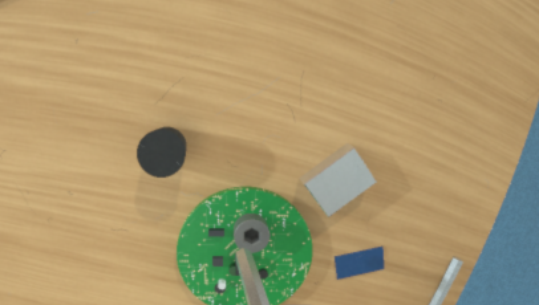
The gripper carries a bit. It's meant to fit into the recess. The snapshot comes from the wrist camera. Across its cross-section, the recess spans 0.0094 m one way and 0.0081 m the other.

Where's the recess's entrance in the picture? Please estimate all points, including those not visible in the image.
(252, 236)
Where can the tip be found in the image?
(243, 255)
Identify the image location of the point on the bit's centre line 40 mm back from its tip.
(257, 300)
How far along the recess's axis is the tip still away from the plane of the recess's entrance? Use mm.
22.8 mm
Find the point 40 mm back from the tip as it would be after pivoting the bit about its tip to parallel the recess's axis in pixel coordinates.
(248, 295)
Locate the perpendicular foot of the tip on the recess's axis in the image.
(255, 253)
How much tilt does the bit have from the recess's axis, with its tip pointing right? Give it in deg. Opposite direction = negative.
-5
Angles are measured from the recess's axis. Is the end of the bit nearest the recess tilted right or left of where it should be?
left
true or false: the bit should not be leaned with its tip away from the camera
false
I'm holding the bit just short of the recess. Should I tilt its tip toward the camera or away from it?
Away from the camera.
